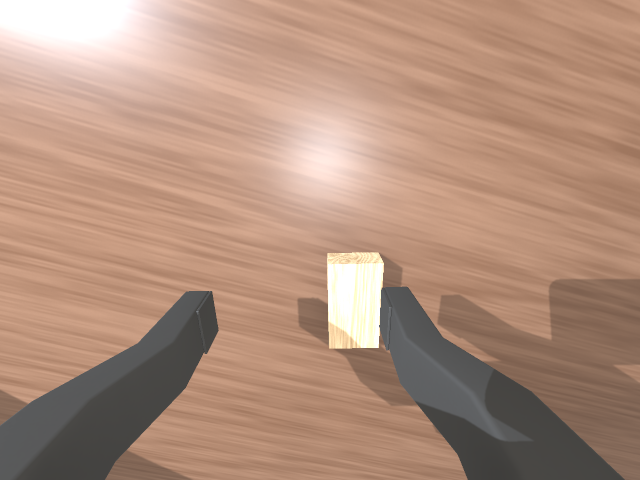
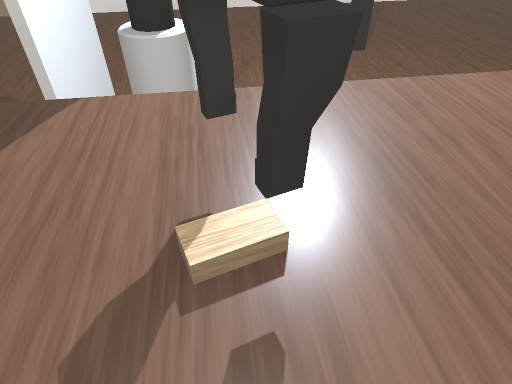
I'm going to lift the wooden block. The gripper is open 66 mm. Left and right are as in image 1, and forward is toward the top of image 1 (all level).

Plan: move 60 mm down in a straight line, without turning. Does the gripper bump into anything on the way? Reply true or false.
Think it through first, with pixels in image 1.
Path of the gripper's tip: [297, 309] to [304, 252]
Height above the table: 43 mm to -16 mm
After 30 mm, a finger hits the wooden block at [369, 263].
Answer: true
